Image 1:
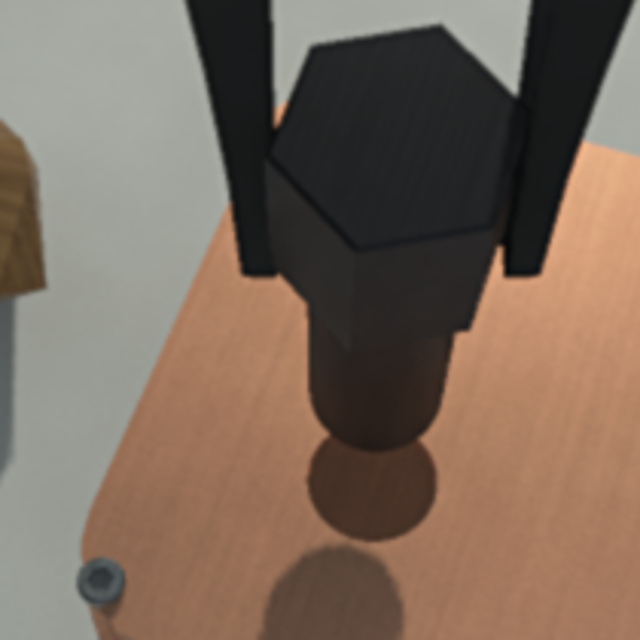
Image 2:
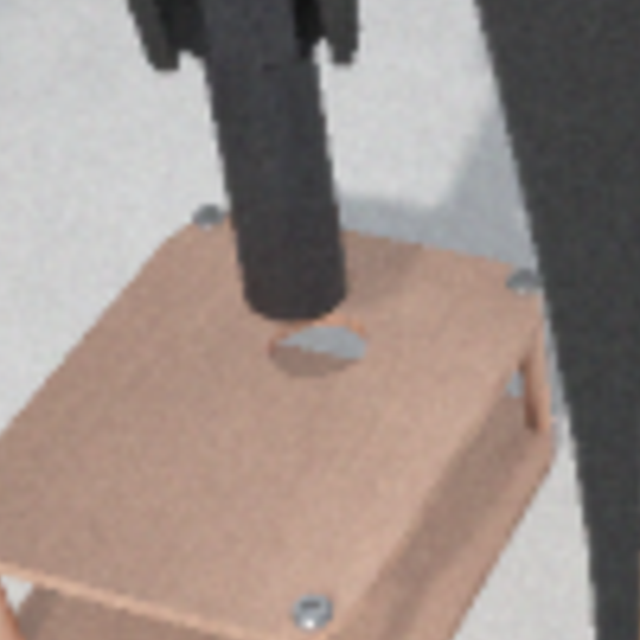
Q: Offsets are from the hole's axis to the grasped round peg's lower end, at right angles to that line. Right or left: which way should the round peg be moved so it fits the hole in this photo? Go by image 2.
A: right
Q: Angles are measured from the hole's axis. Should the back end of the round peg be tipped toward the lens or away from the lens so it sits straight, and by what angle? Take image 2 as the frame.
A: Toward the lens, 7°
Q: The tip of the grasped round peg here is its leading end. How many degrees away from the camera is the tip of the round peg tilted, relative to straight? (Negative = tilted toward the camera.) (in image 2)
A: -7°
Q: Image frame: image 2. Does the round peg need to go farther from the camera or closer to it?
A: Farther from the camera, by 5.8 mm.
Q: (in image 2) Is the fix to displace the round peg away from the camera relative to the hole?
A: Yes
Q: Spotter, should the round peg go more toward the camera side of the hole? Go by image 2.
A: No
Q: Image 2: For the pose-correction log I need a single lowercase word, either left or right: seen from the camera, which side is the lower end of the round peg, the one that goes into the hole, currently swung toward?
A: left
